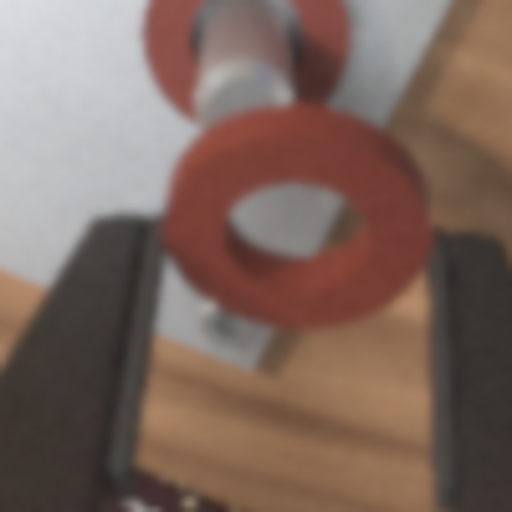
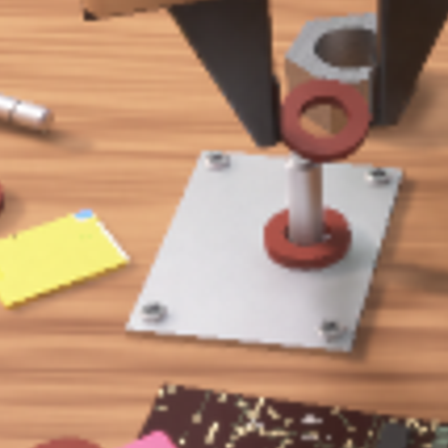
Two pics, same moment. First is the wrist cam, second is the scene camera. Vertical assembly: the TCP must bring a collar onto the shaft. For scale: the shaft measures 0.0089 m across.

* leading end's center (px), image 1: (299, 204)
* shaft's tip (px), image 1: (243, 112)
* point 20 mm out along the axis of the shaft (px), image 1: (239, 195)
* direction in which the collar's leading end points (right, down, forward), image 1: [0.01, -0.73, 0.68]
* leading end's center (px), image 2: (324, 125)
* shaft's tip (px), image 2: (303, 155)
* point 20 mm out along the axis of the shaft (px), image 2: (299, 89)
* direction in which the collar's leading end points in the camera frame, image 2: [-0.13, 0.53, 0.84]
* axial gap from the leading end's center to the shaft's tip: 11.4 mm
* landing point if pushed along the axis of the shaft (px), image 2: (326, 162)
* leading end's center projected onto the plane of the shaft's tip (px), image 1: (296, 157)
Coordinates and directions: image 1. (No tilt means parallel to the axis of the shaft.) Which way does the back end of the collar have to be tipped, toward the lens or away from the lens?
Toward the lens
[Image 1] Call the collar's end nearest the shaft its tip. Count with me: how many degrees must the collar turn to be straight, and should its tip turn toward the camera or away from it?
21 degrees, away from the camera.
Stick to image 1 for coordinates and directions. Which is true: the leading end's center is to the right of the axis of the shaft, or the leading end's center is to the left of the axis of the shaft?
right
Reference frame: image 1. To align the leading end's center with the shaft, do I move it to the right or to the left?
left
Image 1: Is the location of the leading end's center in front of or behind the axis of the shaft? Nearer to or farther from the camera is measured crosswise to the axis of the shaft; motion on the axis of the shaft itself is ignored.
behind
